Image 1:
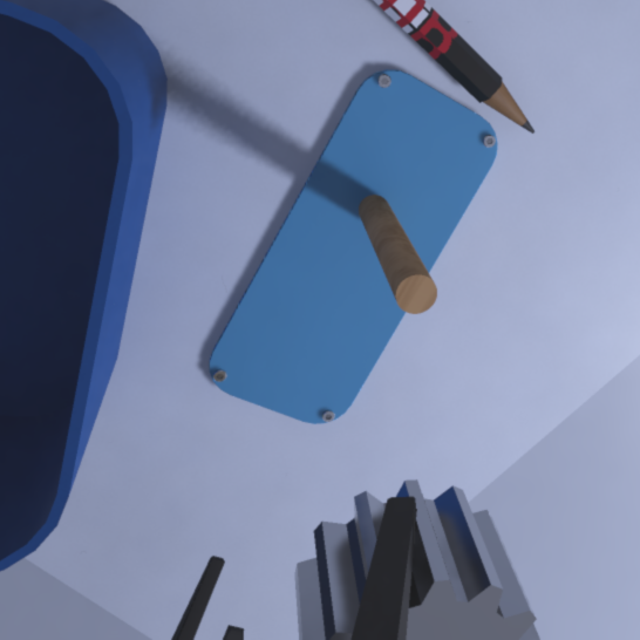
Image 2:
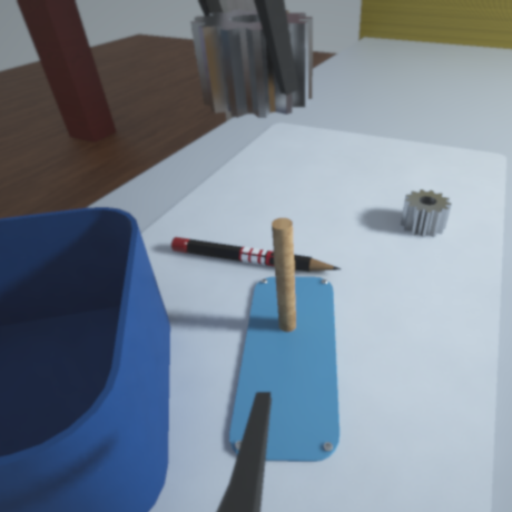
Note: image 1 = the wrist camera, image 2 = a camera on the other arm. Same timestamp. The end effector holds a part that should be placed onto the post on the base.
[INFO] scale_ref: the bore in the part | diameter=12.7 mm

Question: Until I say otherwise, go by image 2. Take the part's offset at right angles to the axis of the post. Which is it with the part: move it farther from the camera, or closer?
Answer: Move it farther from the camera, 24 mm.

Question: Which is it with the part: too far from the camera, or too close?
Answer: Too close to the camera, 24 mm.

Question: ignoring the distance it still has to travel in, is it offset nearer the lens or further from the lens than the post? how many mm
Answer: nearer the lens, 24 mm

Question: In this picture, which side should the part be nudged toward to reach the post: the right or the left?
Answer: It should be nudged toward the right.

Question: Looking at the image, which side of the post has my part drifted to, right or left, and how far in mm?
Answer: Left, 6 mm
